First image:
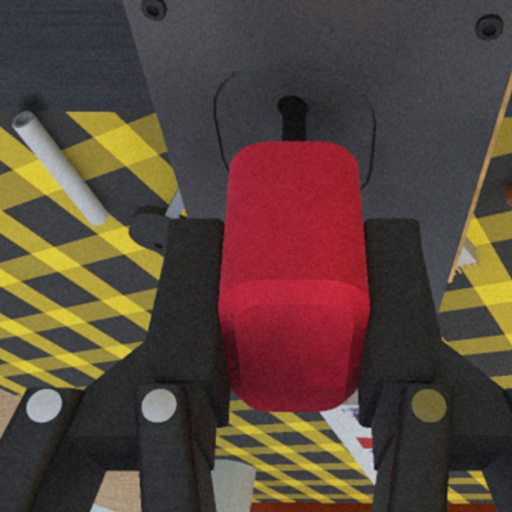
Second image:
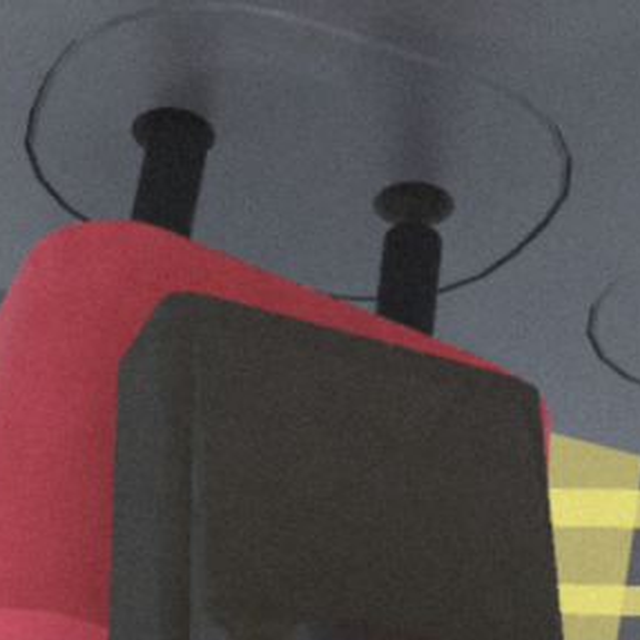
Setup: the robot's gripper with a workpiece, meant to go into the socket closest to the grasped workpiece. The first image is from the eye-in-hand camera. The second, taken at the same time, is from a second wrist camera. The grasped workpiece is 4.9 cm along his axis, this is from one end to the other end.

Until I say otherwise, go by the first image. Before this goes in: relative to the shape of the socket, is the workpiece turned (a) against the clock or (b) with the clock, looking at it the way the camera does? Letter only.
b

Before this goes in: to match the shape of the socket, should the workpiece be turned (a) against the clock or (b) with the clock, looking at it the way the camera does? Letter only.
a

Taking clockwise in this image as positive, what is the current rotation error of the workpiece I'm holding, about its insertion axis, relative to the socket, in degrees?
+2°

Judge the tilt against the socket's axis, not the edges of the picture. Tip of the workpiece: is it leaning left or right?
Left.

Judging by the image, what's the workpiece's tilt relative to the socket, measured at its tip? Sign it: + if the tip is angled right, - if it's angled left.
-7°

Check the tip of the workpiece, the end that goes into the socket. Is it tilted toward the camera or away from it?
Away from it
